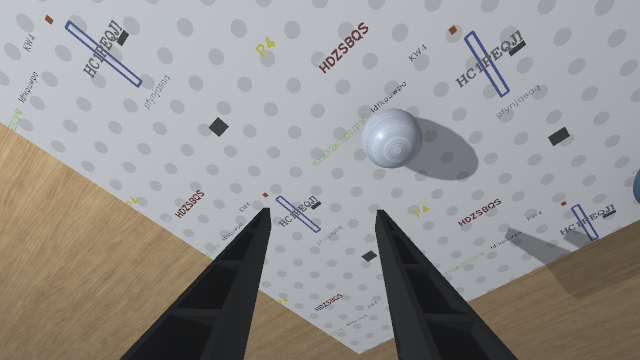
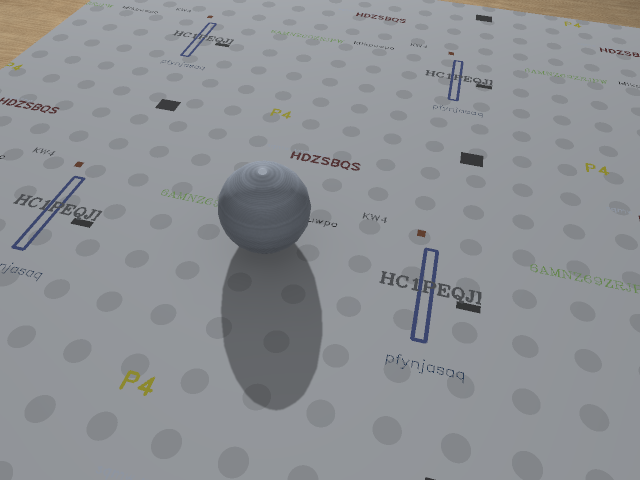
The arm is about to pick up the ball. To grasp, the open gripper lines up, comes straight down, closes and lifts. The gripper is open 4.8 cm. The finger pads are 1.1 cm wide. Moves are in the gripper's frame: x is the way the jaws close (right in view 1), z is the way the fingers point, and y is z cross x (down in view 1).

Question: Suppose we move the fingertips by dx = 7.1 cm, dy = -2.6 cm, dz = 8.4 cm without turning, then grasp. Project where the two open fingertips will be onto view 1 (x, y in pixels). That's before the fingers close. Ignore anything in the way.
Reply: [394, 111] and [466, 111]

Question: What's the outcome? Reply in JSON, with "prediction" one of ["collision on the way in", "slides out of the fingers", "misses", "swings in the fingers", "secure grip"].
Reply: {"prediction": "collision on the way in"}
